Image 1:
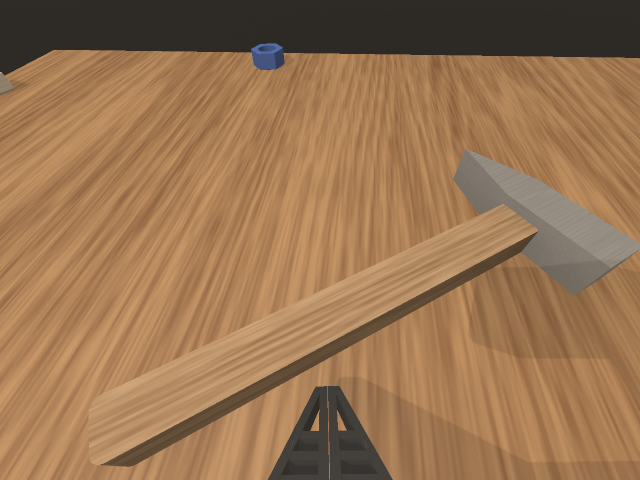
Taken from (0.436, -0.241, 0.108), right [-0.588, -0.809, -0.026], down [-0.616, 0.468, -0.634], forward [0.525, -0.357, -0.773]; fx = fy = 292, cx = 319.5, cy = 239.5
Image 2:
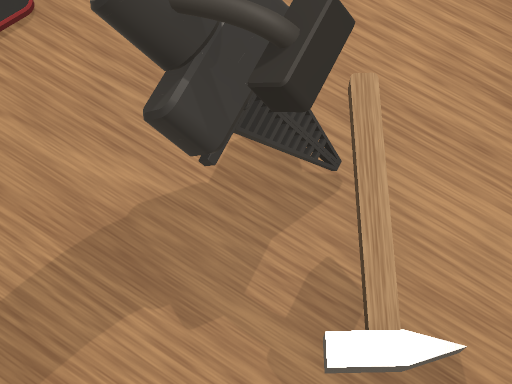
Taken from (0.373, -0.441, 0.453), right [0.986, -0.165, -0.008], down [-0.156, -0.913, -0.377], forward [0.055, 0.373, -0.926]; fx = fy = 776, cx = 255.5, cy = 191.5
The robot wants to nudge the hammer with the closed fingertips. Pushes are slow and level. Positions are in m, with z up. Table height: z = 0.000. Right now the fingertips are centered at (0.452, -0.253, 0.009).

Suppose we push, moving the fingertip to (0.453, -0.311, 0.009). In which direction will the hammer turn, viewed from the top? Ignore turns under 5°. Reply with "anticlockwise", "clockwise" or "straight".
straight

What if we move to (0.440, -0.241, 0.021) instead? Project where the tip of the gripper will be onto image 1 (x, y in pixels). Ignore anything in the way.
(316, 458)
